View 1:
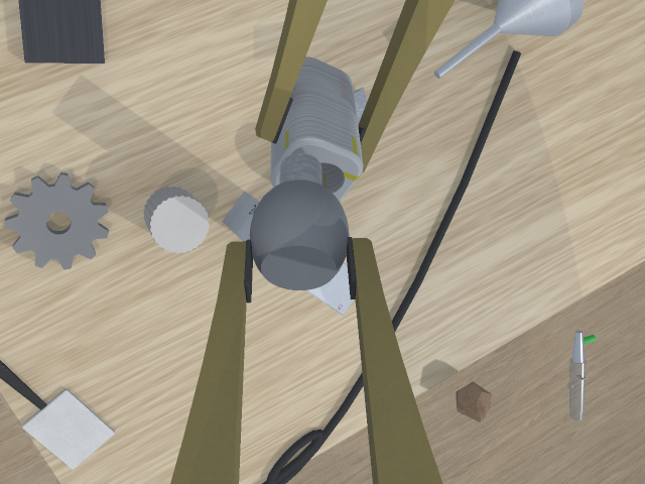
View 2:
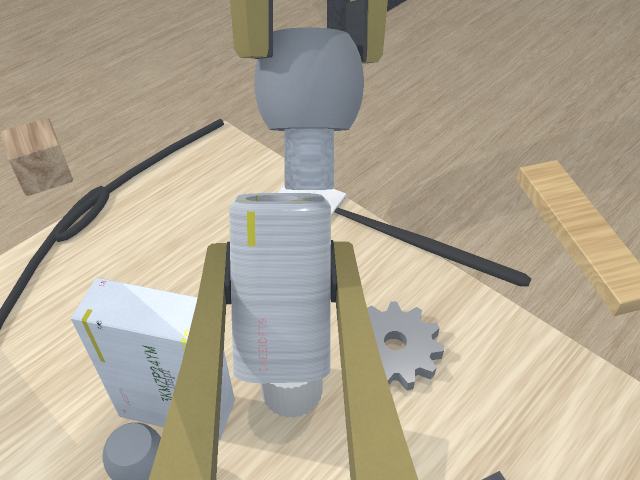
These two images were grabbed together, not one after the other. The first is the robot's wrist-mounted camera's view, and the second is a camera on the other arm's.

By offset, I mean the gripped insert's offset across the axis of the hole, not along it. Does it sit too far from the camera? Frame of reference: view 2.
No.

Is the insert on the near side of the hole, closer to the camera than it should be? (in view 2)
Yes

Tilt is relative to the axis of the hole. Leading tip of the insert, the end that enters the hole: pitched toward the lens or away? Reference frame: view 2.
Toward the lens

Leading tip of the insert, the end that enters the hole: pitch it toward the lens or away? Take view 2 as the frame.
Away

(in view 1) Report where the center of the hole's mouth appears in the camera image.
(322, 179)

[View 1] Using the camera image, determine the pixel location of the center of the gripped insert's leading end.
(301, 167)

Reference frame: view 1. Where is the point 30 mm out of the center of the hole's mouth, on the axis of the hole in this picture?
(328, 257)

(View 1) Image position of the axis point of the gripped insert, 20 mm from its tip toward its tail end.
(299, 221)

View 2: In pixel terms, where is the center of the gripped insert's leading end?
(309, 189)

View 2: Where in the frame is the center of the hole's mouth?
(271, 198)

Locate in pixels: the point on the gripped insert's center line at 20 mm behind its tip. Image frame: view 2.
(309, 102)

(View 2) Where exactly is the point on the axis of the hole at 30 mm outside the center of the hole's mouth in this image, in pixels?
(269, 69)

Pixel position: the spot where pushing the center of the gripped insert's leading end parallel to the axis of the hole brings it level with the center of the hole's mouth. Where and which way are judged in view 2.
(309, 199)

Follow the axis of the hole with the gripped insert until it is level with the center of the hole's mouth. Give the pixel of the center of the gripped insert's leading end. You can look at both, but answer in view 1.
(300, 161)

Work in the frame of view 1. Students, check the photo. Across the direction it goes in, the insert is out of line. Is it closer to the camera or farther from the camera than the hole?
Closer

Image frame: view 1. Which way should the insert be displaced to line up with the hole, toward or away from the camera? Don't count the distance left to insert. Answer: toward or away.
away

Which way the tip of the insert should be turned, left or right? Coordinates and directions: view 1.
It should be turned to the left.
